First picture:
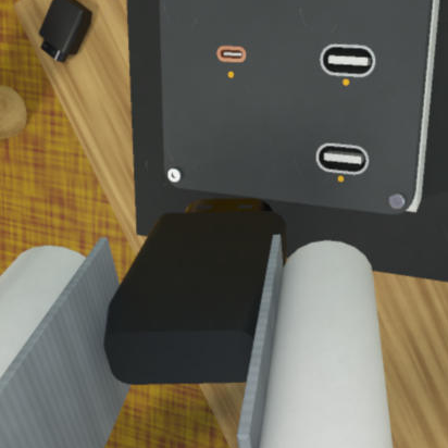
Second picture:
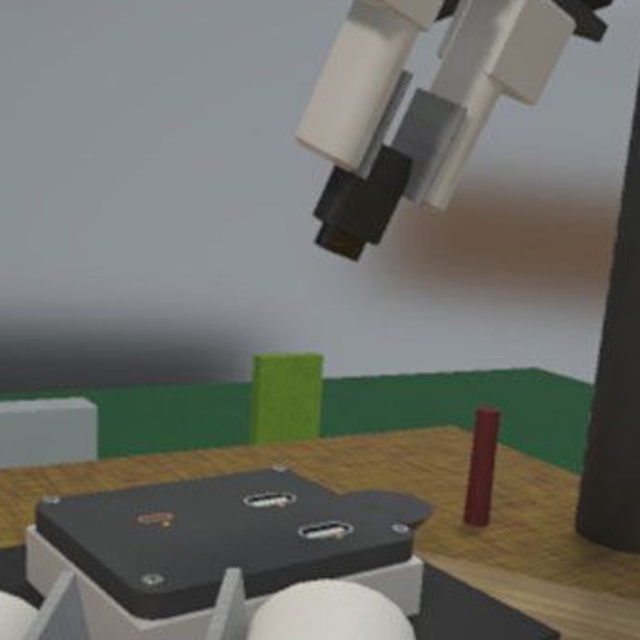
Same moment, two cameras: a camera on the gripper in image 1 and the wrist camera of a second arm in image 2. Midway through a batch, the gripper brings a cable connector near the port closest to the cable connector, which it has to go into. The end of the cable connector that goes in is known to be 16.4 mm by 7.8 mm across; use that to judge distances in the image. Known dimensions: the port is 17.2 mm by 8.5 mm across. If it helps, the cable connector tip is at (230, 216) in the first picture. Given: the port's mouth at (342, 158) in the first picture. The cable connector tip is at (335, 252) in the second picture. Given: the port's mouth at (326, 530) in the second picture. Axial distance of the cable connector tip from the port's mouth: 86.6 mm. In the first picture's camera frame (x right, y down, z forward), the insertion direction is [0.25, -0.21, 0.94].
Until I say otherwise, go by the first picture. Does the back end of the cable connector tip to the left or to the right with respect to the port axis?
Right
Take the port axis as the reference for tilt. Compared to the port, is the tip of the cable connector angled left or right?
Left.
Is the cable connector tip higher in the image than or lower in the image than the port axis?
Higher
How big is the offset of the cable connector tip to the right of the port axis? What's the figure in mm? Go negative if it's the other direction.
0.5
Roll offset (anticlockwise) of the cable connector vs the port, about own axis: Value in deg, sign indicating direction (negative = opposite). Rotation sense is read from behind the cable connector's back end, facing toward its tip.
2
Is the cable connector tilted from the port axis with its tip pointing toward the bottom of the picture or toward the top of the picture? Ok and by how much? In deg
15° up
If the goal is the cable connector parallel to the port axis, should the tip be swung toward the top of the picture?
No
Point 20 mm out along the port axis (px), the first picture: (326, 170)
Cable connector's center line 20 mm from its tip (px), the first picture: (206, 285)
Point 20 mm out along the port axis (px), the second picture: (329, 470)
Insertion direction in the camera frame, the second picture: [-0.09, 0.96, 0.27]
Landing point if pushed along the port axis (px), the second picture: (318, 525)
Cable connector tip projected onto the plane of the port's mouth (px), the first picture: (343, 145)
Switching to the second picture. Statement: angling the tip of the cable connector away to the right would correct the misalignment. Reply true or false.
true
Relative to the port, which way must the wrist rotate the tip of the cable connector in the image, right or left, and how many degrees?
Right, 21 degrees
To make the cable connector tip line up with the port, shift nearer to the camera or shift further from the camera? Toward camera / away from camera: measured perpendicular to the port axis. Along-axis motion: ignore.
Nearer
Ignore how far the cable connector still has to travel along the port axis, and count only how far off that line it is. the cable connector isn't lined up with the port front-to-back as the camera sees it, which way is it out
back, away from the camera
